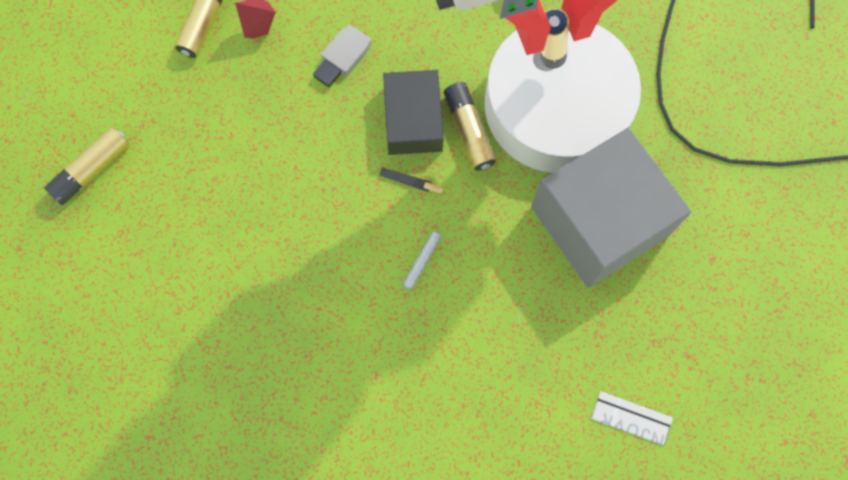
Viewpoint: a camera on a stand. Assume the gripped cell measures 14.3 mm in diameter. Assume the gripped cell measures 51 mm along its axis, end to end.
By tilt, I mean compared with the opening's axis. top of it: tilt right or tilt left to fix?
right
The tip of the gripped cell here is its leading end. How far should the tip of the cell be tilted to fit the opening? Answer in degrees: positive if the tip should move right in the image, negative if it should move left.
-6°
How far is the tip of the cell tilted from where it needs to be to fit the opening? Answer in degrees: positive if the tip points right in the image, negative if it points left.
+6°
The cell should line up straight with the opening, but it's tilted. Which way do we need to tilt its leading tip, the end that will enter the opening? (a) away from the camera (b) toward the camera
b
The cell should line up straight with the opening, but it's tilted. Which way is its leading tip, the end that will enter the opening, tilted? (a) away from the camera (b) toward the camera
a
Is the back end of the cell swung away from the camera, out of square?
No
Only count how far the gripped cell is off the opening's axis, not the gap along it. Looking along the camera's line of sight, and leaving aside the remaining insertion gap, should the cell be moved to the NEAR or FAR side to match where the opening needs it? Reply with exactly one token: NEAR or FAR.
FAR
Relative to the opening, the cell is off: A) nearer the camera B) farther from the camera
A
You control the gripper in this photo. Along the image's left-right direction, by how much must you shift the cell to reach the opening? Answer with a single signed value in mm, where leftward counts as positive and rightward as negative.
+3.7 mm
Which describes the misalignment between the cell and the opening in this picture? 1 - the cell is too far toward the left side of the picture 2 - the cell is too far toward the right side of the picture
2
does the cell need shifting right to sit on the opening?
no
